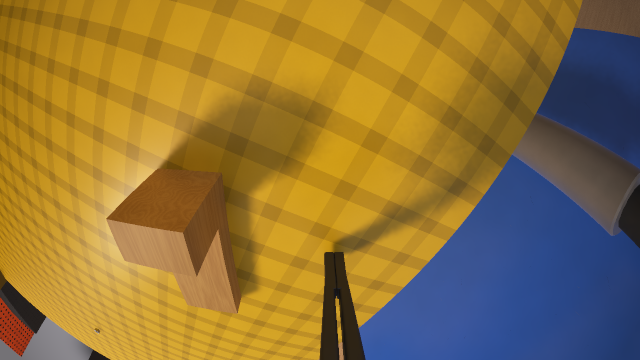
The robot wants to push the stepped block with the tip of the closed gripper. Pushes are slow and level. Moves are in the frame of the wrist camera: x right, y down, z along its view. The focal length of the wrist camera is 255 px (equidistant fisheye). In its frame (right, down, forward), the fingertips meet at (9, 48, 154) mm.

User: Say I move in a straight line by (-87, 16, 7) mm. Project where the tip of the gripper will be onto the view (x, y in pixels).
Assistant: (208, 270)

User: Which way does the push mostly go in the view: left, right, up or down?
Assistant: left

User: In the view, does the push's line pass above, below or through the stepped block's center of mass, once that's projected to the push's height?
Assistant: Below it

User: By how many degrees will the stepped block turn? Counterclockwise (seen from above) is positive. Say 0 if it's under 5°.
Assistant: -25
